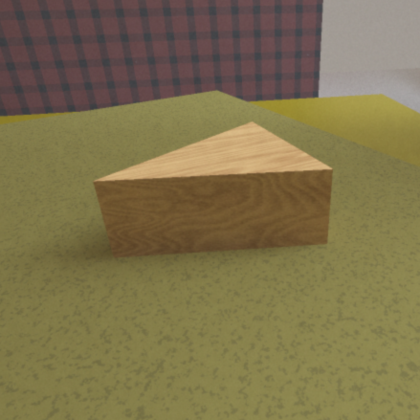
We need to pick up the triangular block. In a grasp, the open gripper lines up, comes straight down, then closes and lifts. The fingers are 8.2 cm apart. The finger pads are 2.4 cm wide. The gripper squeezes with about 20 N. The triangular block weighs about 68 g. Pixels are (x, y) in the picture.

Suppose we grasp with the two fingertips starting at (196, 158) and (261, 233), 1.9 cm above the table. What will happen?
It's held firmly, and lifts cleanly.
